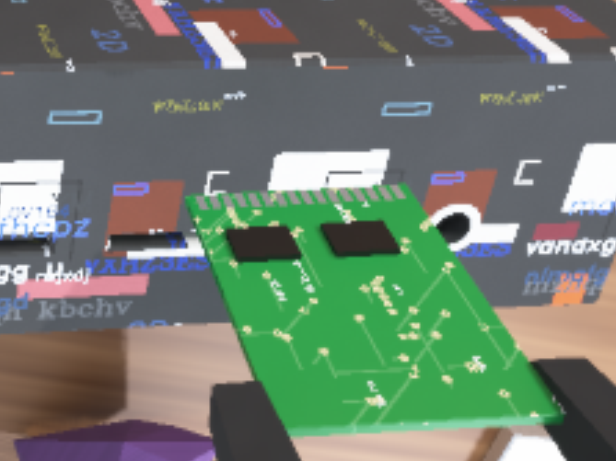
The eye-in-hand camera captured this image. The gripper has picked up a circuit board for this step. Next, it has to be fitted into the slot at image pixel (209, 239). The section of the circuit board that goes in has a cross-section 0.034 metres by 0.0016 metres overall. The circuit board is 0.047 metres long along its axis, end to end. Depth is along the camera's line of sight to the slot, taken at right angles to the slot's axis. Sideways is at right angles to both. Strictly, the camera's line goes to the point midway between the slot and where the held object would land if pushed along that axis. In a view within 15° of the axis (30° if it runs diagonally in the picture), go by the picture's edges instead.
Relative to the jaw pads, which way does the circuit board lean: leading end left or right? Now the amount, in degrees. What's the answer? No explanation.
Right, 2°
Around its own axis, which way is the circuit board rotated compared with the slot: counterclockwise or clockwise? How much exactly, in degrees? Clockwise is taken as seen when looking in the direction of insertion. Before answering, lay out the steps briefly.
Across its leading end, its midline runs from x=185, y=199 to x=404, y=187
Matched to the slot, that would run from x=186, y=189 to x=402, y=196
So it's rolled about 6° counterclockwise
Answer: Counterclockwise, 6°
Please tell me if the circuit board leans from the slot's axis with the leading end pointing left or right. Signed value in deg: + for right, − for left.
5
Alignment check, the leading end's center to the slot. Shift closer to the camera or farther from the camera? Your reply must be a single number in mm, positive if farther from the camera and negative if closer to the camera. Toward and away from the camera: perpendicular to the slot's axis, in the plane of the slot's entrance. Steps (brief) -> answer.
Leading end at x=294, y=193, slot at x=209, y=239
Gap along the axis ≈ 13.1 mm
Pushed straight in, it lands at x=260, y=146
Its miss has a component of 54.1 px closer to the camera
Scale that way ≈ 4.6 px/mm
Offset = 54.1 / 4.6 = 11.8 mm
Answer: 11.8
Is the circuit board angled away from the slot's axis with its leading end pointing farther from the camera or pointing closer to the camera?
Farther
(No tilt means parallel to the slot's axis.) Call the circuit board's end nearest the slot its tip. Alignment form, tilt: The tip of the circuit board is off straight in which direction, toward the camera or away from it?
The tip is off straight by 4° away from the camera.
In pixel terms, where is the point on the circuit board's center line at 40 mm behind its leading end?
x=397, y=384
